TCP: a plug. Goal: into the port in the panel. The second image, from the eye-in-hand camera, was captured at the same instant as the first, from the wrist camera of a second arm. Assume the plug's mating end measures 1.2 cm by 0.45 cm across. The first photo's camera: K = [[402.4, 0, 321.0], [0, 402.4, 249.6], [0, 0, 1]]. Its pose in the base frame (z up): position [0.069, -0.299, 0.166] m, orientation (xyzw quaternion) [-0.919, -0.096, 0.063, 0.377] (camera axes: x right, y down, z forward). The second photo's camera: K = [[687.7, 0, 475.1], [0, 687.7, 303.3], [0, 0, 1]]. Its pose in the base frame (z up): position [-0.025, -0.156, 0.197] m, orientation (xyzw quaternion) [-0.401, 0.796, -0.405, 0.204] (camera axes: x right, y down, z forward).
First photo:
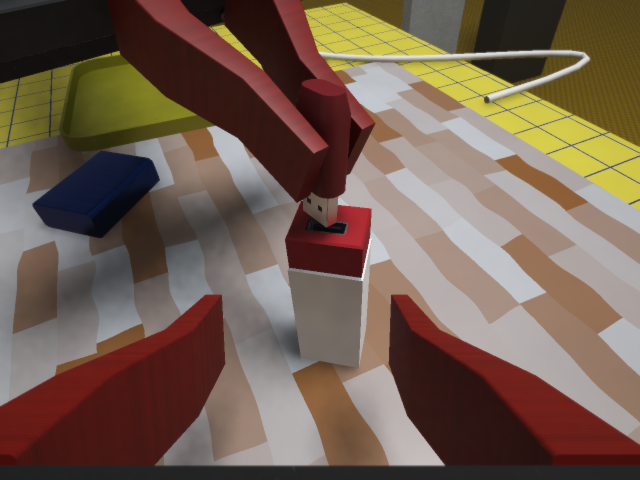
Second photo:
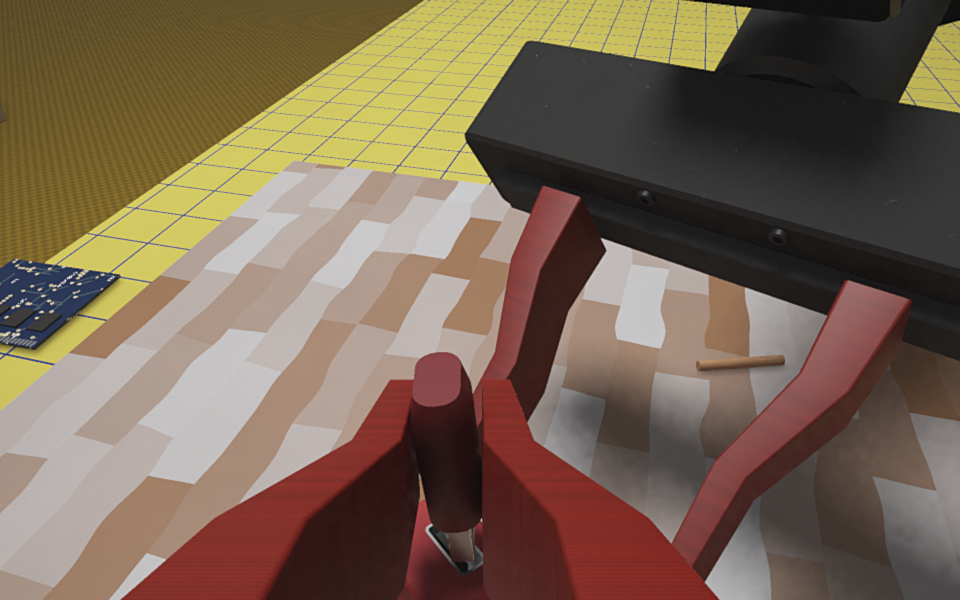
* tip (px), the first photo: [319, 216]
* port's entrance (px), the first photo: [326, 226]
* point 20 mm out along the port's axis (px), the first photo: [324, 176]
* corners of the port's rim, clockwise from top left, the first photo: [310, 219], [346, 223], [343, 234], [306, 229]
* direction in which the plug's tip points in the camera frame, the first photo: [-0.03, 0.75, 0.67]
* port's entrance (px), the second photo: [455, 544]
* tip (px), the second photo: [463, 535]
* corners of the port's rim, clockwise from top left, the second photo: [427, 529], [447, 516], [484, 560], [463, 574]
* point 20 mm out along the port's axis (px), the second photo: [453, 478]
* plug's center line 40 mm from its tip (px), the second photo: [438, 384]
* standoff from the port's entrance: 5 mm
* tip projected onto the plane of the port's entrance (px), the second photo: [464, 549]
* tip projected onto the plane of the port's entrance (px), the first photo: [320, 227]
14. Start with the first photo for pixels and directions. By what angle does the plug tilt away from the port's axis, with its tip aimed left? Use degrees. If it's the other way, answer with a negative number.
4
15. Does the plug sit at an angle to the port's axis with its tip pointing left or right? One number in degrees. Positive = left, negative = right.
4
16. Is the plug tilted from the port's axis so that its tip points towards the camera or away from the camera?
towards
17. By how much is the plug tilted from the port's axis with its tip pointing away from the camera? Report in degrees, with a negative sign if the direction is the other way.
-3
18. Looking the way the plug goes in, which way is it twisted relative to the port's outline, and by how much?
Clockwise, 37°
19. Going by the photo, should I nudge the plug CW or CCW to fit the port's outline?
Nudge it 37° CCW.
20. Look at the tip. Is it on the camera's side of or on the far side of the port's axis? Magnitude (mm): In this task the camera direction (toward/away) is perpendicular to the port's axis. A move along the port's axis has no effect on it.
0 mm
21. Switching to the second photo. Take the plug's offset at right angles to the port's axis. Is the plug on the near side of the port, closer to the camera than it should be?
Yes
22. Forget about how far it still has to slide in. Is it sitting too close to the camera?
Yes
